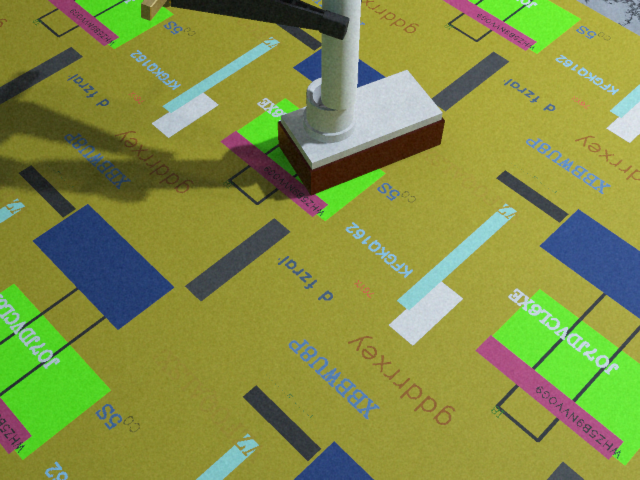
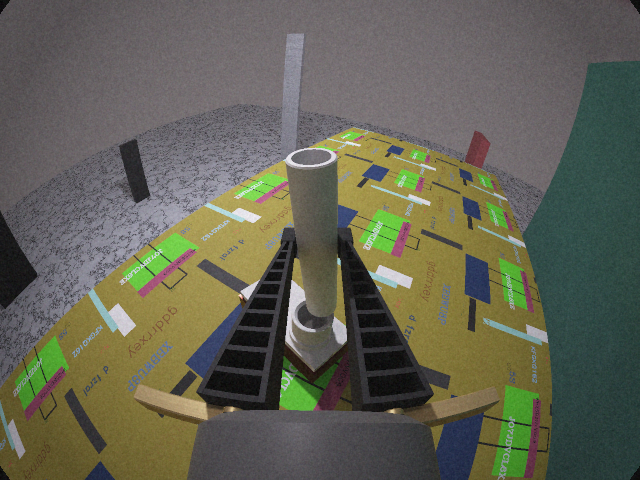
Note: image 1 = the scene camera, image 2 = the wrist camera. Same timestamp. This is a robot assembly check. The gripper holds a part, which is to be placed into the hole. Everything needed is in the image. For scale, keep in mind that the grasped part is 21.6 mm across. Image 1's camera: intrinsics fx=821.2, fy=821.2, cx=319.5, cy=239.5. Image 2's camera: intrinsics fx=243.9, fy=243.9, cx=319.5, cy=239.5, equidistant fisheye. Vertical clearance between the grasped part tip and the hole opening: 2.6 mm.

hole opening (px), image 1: (330, 92)
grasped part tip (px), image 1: (338, 98)
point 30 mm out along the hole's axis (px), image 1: (331, 55)
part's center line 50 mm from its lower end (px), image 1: (340, 26)
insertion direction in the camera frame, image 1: [-0.01, 0.58, 0.82]
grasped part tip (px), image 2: (321, 304)
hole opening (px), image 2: (313, 314)
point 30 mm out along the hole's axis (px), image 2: (316, 287)
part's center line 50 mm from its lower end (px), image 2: (318, 256)
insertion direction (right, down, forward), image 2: [-0.09, 0.76, 0.64]
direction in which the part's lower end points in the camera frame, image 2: [0.04, 0.73, 0.68]
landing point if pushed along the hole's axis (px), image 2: (321, 306)
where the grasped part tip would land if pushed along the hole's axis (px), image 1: (338, 102)
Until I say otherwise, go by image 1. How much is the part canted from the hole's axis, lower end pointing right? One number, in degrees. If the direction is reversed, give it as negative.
0.5
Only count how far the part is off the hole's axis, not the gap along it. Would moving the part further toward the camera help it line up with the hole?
No
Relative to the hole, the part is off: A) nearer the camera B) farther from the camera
A
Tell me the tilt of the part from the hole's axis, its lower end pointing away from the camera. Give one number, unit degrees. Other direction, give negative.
-8.2
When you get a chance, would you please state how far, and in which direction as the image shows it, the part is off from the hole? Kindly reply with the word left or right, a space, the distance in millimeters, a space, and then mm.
right 5 mm
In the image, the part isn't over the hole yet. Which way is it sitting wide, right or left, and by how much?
Right, 5 mm
